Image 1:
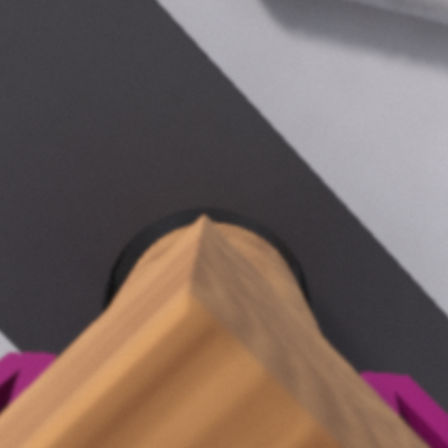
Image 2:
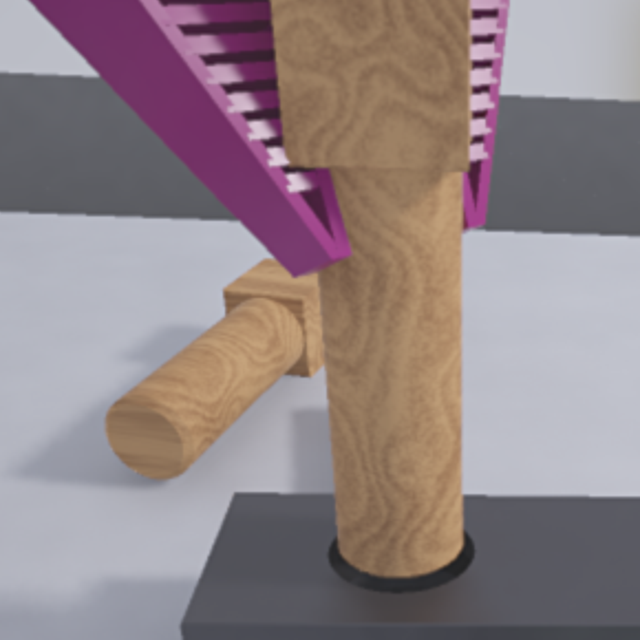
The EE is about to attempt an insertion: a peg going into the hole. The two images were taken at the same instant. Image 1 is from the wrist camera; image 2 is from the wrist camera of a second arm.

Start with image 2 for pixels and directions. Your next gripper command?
It's lined up and straight, so push it straight in.
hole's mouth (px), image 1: [207, 313]
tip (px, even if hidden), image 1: [212, 310]
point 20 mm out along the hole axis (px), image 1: [204, 339]
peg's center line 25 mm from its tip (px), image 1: [210, 343]
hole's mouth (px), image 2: [402, 550]
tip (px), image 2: [401, 549]
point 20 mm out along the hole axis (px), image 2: [399, 468]
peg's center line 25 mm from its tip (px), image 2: [397, 444]
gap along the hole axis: 1.1 mm
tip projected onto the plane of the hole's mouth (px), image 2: [401, 553]
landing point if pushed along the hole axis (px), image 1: [212, 309]
